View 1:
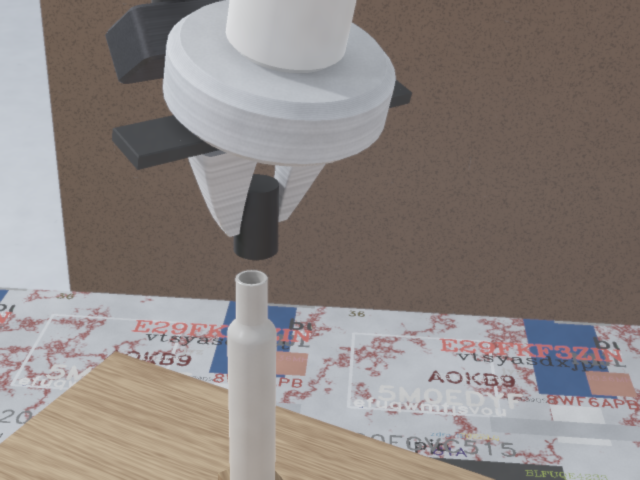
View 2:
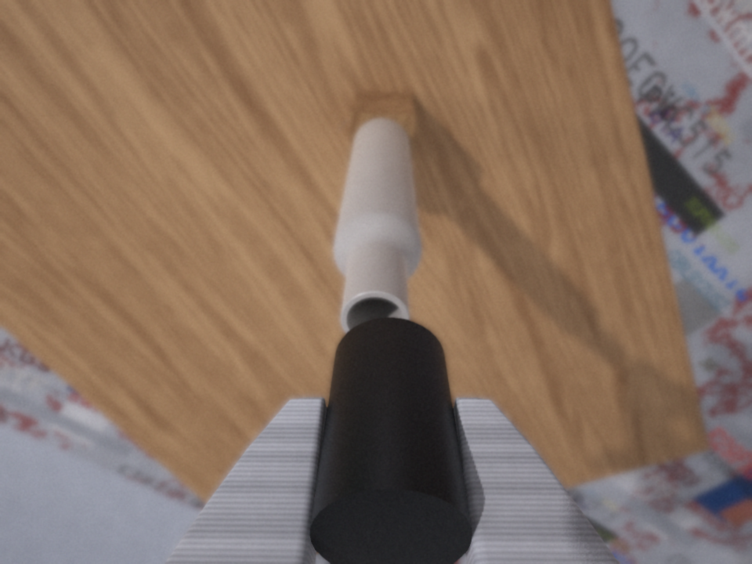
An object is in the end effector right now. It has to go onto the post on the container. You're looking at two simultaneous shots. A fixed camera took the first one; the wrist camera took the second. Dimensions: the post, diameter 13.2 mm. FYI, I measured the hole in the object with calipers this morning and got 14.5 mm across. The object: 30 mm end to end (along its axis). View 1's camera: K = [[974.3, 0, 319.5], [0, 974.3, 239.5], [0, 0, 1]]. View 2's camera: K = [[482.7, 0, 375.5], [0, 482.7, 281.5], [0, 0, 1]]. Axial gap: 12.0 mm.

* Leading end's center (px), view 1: (255, 249)
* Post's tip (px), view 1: (251, 277)
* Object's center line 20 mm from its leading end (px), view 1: (255, 206)
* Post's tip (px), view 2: (375, 320)
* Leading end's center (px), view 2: (389, 360)
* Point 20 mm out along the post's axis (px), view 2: (372, 399)
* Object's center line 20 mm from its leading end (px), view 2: (390, 463)
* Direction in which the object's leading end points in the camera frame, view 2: [0.02, -0.54, 0.84]
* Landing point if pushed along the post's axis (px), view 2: (389, 317)
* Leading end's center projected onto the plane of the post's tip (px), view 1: (256, 275)
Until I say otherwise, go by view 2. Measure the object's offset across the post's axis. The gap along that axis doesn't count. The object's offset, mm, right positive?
2.7 mm
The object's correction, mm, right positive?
-2.7 mm
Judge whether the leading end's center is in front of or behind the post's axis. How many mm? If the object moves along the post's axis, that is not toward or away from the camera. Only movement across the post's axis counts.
0.8 mm in front
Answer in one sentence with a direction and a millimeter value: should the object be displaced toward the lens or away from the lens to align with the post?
It should be displaced 0.8 mm away from the lens.
